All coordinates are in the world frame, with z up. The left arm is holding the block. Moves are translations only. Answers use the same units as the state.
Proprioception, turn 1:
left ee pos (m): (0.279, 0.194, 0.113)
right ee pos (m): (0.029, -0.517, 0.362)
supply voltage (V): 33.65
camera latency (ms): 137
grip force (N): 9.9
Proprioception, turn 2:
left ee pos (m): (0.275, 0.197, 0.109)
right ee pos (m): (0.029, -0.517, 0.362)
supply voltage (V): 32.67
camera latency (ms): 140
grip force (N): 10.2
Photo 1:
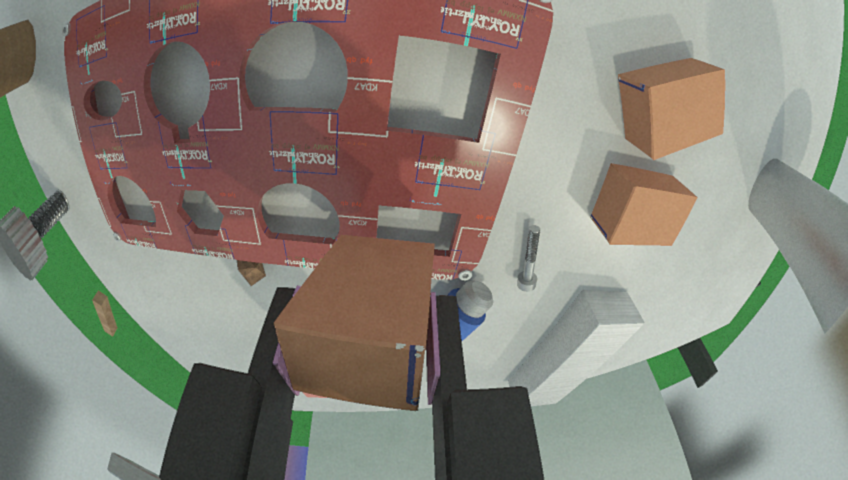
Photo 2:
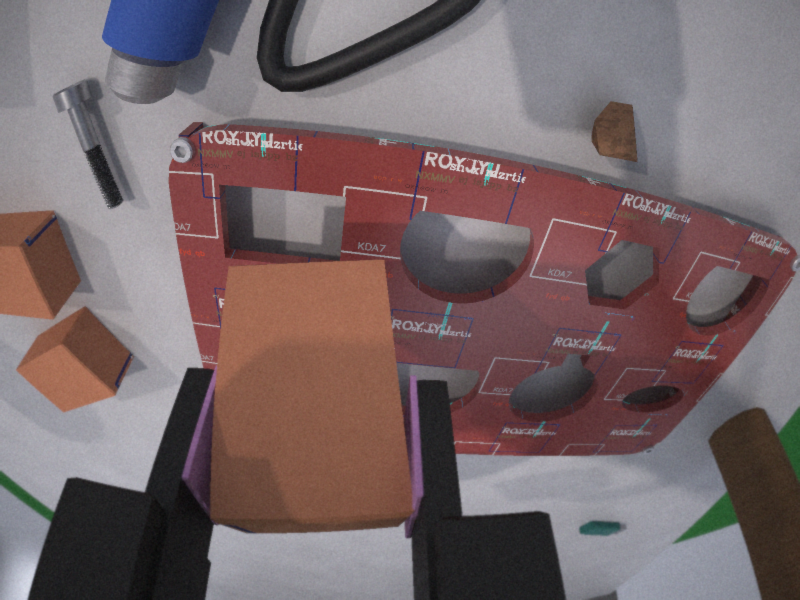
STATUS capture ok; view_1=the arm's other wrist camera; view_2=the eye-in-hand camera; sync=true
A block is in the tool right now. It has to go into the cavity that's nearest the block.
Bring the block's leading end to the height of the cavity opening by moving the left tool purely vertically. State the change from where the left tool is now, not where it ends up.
(0.000, 0.000, -0.023)

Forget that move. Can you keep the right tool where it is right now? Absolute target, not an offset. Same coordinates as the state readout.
(0.029, -0.517, 0.362)
